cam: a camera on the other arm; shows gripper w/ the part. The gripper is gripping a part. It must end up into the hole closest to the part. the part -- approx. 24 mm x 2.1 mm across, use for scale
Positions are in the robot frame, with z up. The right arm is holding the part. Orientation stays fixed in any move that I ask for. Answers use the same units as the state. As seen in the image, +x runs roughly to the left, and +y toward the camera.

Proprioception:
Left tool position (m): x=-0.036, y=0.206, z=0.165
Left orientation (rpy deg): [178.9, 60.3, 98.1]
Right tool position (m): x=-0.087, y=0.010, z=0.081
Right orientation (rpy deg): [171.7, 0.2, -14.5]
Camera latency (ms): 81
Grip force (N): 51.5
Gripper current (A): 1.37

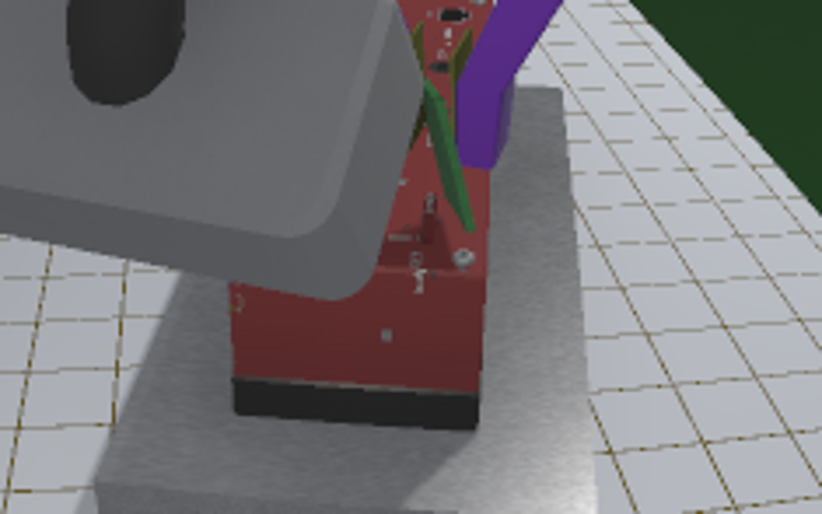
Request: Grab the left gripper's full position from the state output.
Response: x=-0.036, y=0.206, z=0.165
